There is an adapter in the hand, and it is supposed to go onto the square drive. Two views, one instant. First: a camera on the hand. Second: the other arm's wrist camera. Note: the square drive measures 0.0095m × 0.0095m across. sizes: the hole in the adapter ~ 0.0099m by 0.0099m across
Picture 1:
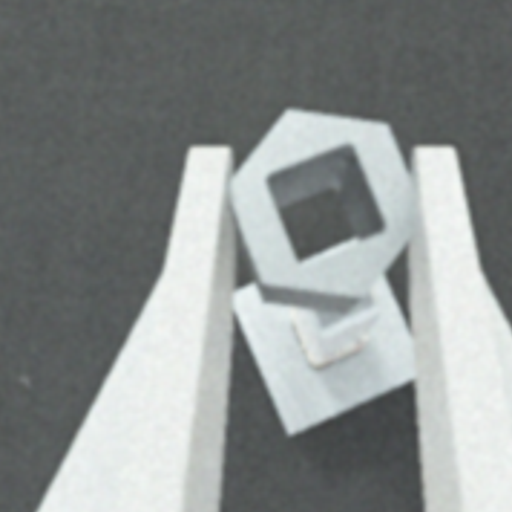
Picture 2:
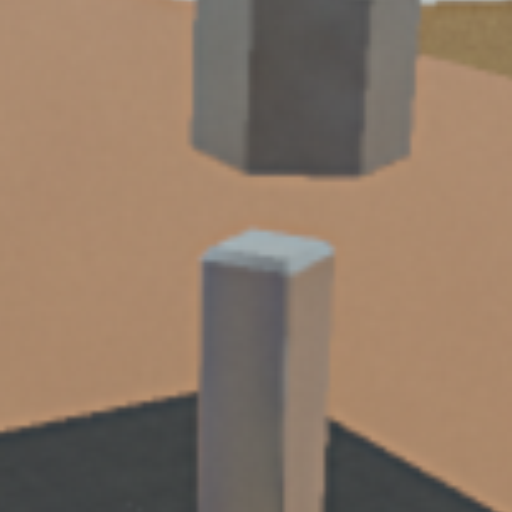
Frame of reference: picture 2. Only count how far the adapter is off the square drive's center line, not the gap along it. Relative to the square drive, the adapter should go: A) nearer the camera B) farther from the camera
A

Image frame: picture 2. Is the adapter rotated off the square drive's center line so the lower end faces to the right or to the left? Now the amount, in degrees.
0 degrees

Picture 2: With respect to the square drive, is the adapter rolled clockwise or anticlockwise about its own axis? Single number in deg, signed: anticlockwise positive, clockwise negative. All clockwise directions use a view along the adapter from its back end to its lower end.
-2
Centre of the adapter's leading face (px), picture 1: (313, 237)
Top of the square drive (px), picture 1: (337, 290)
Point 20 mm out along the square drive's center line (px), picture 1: (341, 276)
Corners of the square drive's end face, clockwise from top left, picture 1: (296, 274), (353, 249), (378, 306), (322, 332)
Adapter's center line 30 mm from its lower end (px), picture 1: (324, 207)
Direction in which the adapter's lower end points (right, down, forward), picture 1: [-0.04, 0.19, 0.98]
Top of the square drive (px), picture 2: (268, 243)
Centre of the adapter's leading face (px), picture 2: (300, 152)
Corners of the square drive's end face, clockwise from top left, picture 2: (210, 247), (251, 228), (326, 240), (287, 260)
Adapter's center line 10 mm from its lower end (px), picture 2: (305, 50)
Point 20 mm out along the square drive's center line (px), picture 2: (276, 31)
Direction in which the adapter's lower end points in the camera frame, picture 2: [-0.04, 0.86, 0.52]
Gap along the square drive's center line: 7.4 mm
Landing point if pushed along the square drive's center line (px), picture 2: (297, 227)
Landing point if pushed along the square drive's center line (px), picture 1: (313, 244)

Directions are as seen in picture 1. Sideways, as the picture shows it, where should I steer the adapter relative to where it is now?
Further right
